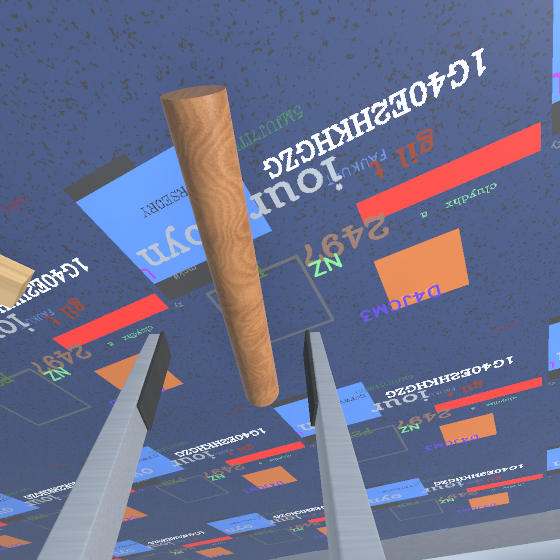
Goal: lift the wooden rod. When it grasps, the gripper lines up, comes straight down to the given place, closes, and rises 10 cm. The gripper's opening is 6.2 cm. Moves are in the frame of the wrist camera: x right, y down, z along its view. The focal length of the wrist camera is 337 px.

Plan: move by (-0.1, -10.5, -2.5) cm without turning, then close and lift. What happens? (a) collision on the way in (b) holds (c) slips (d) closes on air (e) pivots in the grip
b

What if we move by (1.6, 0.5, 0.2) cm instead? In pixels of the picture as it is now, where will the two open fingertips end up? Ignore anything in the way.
(203, 353) and (337, 351)

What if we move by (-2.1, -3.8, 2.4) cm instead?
(143, 263) and (261, 263)

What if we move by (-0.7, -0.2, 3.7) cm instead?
(176, 328) and (286, 327)

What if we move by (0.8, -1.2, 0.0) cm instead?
(186, 318) and (321, 317)
